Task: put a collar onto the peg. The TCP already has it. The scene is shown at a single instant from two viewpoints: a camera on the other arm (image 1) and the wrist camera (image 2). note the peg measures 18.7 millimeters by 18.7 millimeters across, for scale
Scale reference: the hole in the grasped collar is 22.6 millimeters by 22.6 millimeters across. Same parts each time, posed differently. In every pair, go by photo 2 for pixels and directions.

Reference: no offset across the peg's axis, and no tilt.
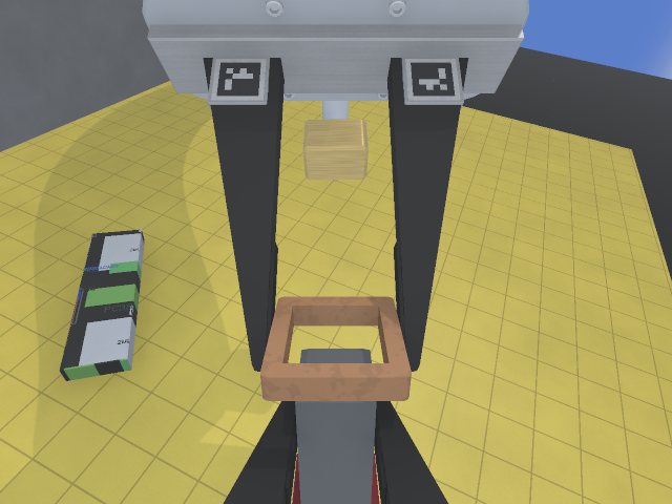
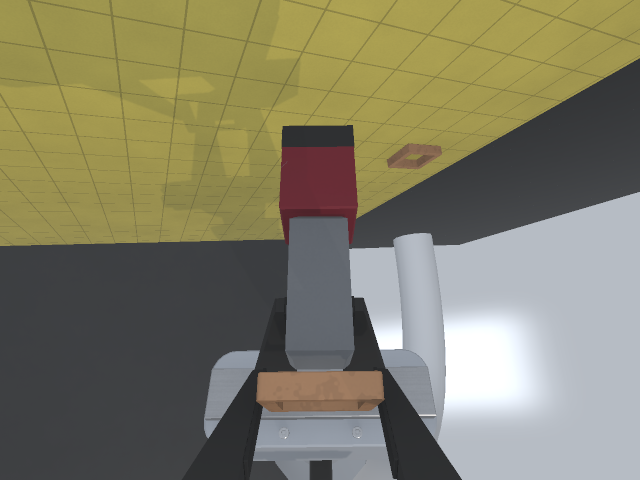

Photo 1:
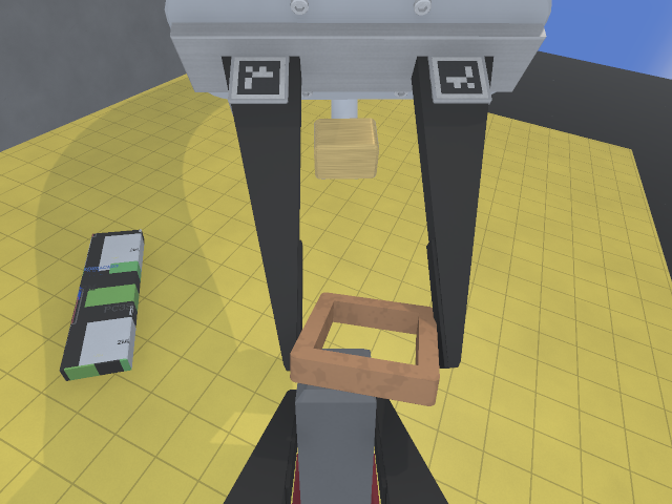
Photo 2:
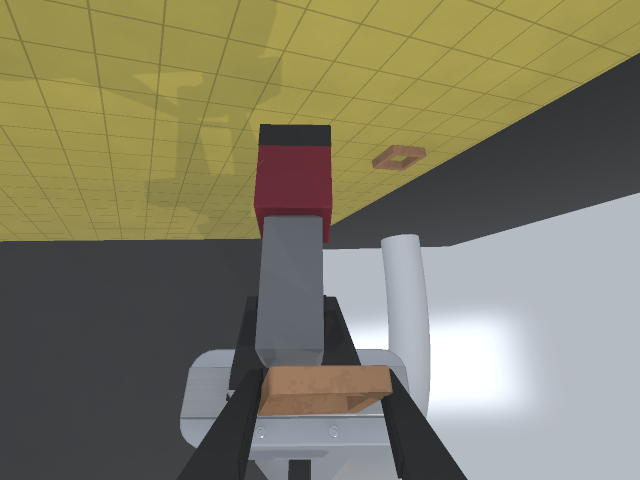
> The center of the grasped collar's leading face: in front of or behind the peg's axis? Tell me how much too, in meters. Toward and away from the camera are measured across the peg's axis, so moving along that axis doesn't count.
0.0003 m in front

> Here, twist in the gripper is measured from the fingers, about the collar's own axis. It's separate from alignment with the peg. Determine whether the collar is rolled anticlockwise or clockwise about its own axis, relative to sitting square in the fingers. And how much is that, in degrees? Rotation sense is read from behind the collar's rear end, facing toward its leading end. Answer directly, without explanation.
13 deg clockwise

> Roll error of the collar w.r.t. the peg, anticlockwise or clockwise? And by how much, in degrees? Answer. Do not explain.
11 deg clockwise

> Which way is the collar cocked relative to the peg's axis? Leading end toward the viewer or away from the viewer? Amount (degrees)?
4 deg away
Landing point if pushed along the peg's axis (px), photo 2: (318, 362)
